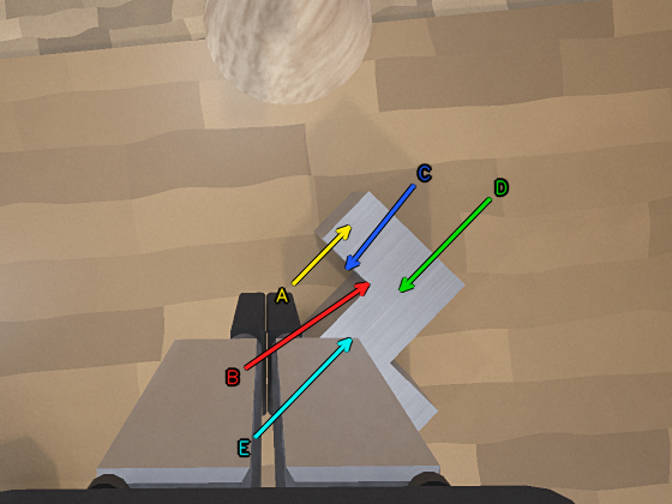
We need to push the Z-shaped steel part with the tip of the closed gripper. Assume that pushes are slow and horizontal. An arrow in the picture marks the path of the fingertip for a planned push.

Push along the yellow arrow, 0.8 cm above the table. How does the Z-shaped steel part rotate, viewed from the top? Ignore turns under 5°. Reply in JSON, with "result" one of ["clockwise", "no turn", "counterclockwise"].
{"result": "clockwise"}
